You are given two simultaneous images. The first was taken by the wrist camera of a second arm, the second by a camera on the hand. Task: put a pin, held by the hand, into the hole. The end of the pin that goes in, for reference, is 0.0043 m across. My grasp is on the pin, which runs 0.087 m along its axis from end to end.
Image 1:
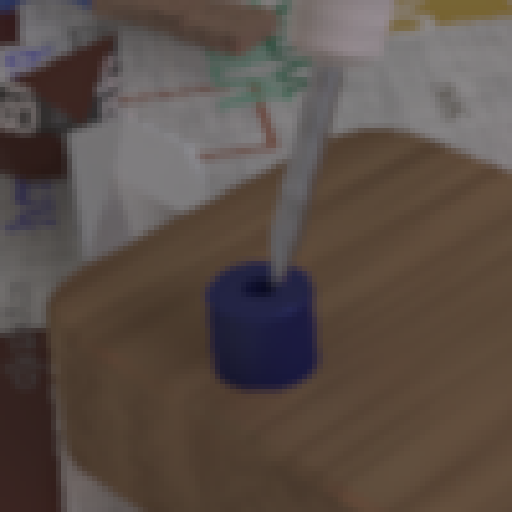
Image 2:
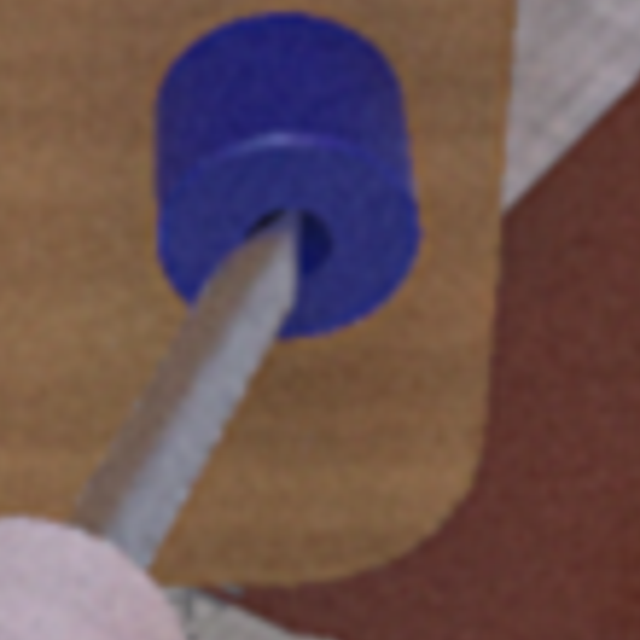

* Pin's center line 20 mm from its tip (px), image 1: (310, 140)
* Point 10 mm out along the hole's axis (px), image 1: (254, 221)
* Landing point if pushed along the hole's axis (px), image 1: (276, 297)
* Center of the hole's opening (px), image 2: (288, 243)
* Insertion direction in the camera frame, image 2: [0.00, -0.60, 0.80]
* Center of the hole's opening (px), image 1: (259, 287)

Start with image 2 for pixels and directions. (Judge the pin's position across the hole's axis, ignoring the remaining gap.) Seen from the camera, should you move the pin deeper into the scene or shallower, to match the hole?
Deeper
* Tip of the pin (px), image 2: (294, 214)

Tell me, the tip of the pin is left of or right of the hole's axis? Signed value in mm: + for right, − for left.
+0.4
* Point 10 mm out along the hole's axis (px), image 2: (298, 367)
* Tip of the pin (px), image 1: (275, 286)
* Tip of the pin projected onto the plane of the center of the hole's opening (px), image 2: (292, 194)

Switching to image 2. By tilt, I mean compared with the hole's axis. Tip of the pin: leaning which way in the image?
Right

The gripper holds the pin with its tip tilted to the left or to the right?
The tip is tilted to the right.
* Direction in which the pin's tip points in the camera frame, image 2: [0.36, -0.53, 0.76]

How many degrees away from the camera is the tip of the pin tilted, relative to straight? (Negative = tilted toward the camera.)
4°

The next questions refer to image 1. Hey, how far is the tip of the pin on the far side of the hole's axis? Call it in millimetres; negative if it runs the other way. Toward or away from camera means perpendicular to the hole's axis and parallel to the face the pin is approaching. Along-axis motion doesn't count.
-2.7

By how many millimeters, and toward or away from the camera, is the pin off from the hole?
2.7 mm toward the camera.

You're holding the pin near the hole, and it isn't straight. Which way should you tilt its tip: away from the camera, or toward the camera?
away

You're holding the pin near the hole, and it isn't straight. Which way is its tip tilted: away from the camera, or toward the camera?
toward
